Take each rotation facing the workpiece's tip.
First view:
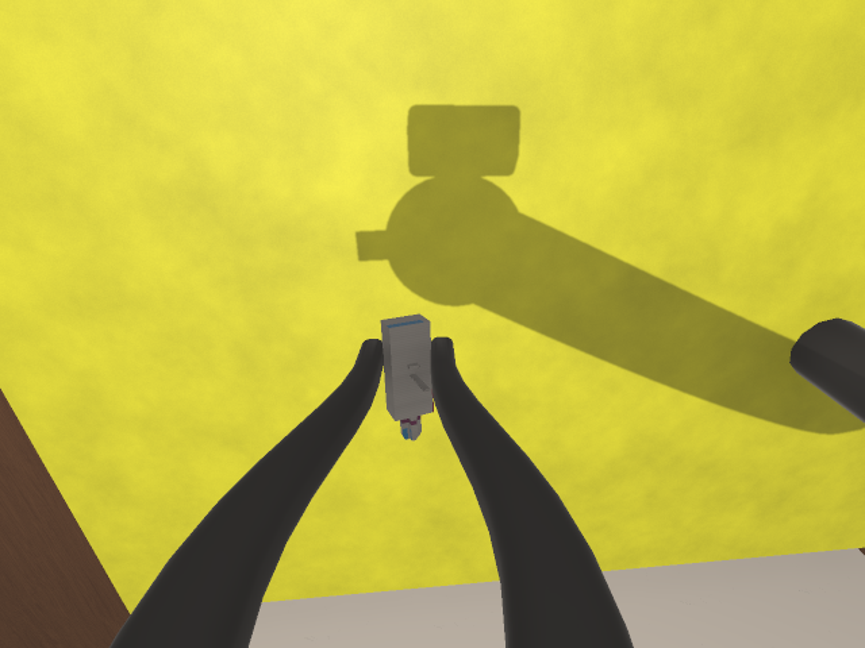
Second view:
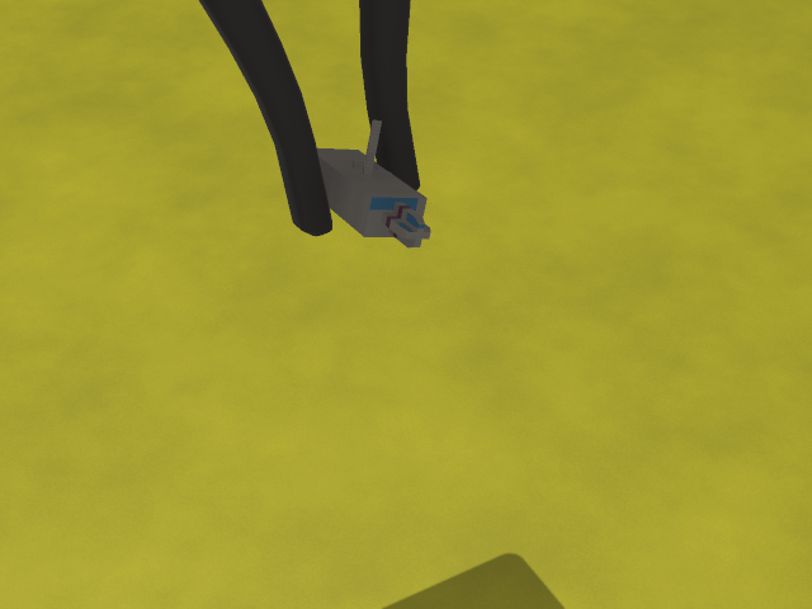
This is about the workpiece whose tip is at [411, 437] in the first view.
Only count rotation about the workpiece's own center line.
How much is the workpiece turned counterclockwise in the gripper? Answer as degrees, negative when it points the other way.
-23
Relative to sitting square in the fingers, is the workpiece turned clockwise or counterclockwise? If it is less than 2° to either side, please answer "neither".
clockwise
